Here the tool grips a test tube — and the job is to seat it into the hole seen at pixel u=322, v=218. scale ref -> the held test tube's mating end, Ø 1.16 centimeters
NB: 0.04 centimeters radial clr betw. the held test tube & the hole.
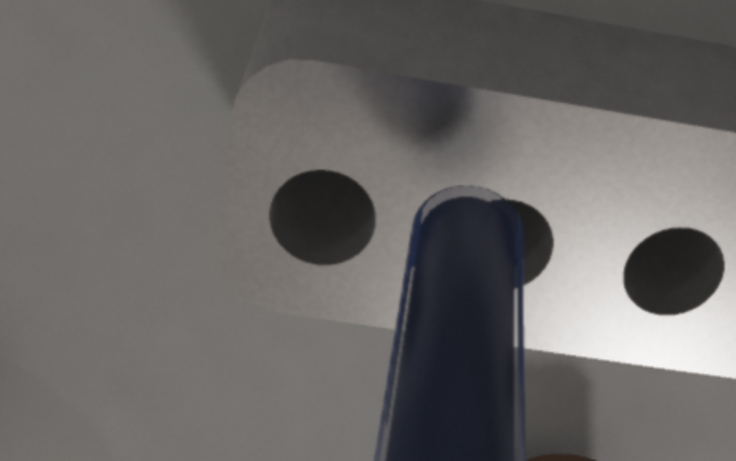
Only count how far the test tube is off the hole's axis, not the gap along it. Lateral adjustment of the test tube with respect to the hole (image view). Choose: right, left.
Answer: Left

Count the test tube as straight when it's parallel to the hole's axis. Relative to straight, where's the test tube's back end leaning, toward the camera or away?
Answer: It's leaning away from the camera.

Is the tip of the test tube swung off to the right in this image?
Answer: Yes.

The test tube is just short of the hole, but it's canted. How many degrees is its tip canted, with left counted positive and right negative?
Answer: -5°

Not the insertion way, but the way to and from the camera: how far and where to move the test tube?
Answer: 5 mm farther from the camera

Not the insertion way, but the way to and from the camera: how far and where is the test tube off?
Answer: 5 mm too close to the camera
